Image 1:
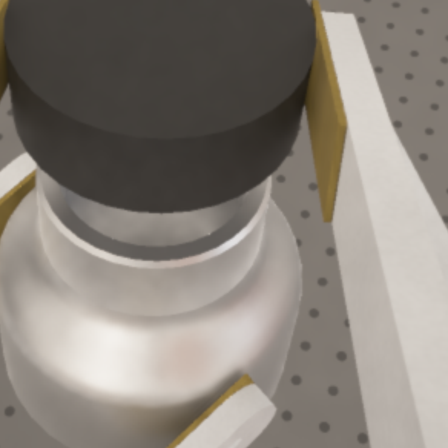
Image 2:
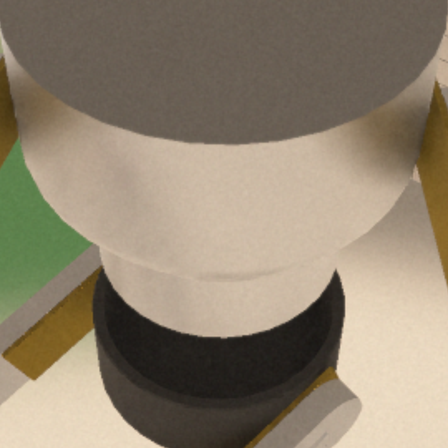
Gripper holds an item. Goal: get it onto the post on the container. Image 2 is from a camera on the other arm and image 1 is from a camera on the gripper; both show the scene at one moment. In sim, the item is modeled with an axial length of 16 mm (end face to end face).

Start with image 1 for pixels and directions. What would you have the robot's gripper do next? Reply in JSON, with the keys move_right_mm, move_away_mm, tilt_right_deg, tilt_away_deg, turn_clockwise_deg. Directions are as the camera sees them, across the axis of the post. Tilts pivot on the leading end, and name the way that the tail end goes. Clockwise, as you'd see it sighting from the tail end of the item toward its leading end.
{"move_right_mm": 0.0, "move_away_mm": 0.0, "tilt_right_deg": 0, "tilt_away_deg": 0, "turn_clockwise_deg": 0}
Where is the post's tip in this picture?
(154, 166)
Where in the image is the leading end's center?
(158, 99)
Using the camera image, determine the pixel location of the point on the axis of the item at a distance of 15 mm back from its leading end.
(161, 28)
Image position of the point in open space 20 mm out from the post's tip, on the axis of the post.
(159, 83)
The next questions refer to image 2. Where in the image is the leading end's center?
(219, 297)
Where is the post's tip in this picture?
(220, 239)
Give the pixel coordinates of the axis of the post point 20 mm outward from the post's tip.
(219, 309)
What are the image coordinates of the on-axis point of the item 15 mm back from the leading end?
(218, 345)
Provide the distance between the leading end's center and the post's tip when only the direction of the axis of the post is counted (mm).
16.6 mm
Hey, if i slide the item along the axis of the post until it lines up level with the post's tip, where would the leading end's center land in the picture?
(220, 239)
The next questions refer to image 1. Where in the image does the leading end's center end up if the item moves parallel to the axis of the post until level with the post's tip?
(154, 166)
